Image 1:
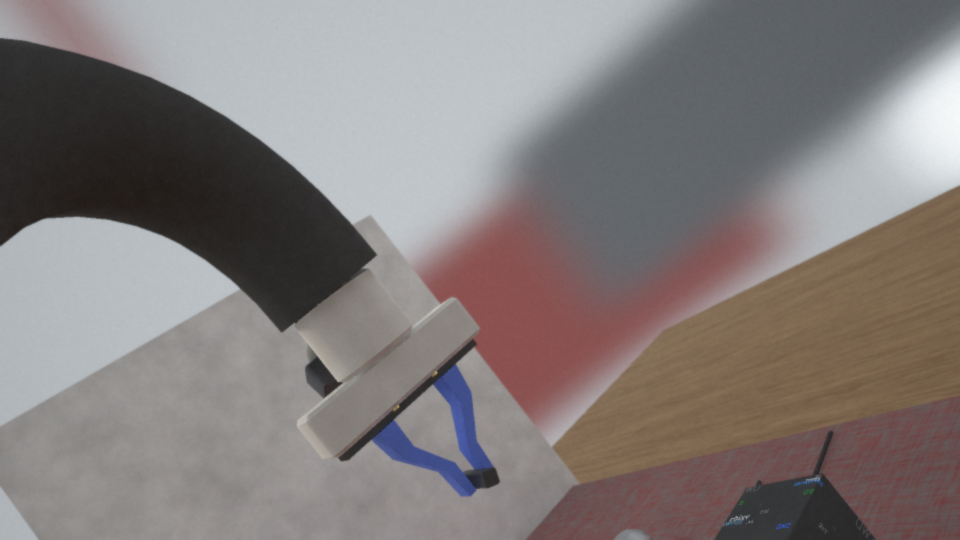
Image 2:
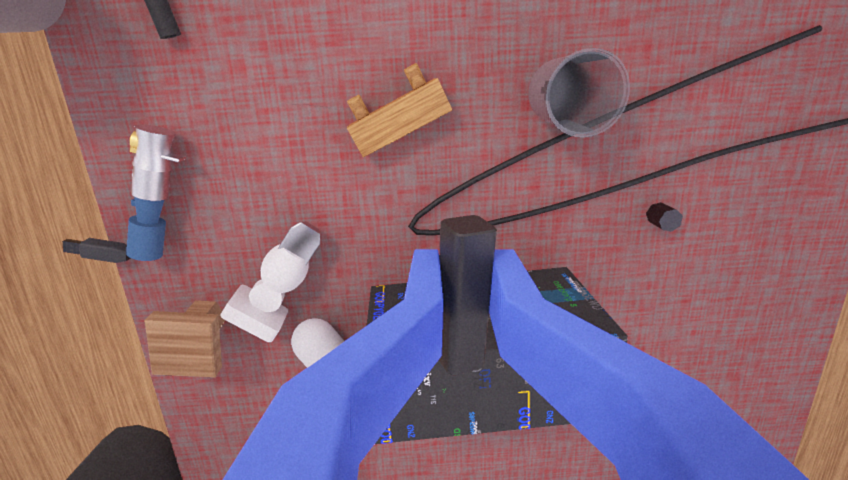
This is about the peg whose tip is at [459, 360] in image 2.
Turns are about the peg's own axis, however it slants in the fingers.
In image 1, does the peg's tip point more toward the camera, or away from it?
toward
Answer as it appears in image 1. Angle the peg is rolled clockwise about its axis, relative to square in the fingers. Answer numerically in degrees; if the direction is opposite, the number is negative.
22
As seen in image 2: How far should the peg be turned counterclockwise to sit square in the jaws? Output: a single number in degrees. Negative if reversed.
-22
